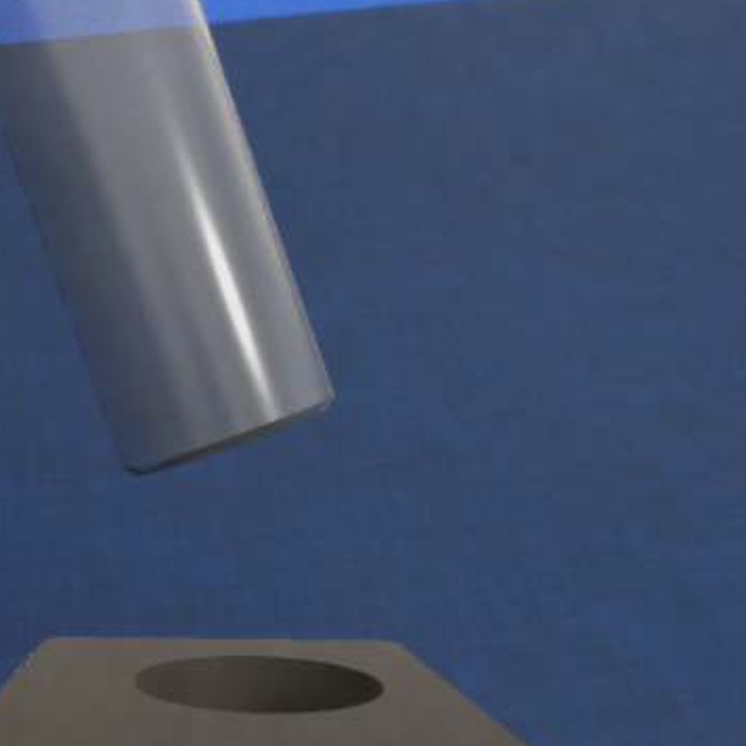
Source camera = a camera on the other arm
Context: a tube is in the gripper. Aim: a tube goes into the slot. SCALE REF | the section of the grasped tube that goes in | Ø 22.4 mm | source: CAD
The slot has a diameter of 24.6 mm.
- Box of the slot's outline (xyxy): [133, 655, 383, 713]
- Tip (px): (230, 442)
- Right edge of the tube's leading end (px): (325, 408)
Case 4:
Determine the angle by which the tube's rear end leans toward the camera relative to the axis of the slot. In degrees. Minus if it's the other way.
+5.0
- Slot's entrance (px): (255, 680)
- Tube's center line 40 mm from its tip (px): (96, 62)
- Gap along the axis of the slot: 24 mm
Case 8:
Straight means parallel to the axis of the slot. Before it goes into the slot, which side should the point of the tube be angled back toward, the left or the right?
It should be angled back toward the left.
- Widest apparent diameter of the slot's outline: 251 px
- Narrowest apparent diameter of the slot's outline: 57 px
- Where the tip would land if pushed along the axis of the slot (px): (229, 675)
